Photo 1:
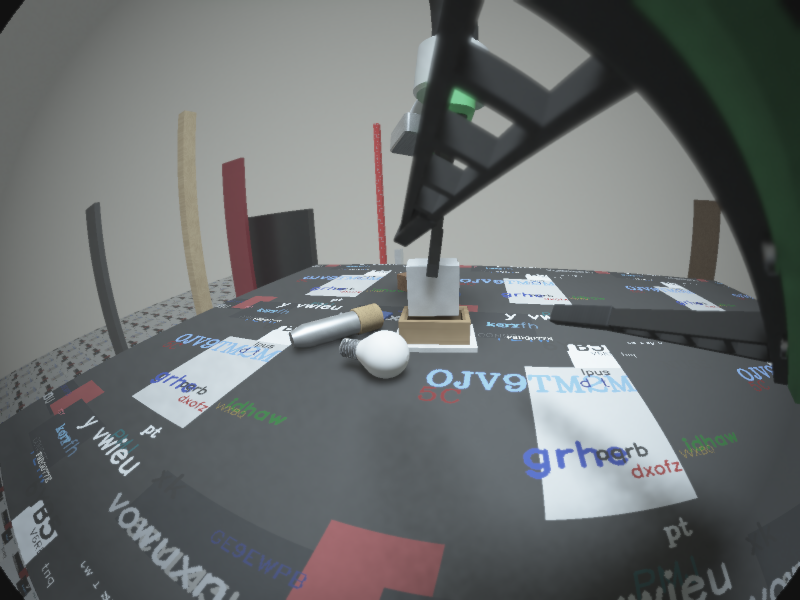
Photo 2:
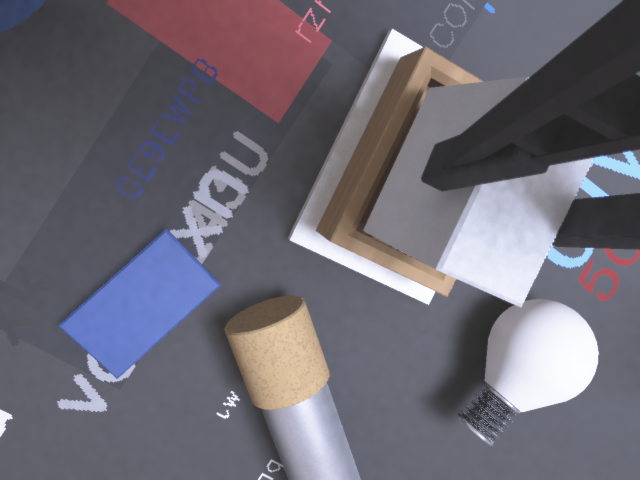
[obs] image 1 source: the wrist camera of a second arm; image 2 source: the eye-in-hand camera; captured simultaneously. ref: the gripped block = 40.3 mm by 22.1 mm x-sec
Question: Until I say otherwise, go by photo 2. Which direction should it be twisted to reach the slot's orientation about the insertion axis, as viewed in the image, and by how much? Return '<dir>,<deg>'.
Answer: clockwise,2

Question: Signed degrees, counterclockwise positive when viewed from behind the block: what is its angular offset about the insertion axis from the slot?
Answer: +2

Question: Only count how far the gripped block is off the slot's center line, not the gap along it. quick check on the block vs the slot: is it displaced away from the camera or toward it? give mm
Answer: toward the camera, 2.9 mm

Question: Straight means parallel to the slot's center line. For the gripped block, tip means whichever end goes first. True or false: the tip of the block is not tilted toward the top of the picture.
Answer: False

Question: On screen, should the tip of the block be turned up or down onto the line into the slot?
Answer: down

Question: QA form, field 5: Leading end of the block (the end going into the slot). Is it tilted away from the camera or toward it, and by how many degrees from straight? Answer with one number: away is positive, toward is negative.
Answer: -4°

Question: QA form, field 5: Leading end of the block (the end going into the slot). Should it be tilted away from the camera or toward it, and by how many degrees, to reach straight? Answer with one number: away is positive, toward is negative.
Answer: 4°
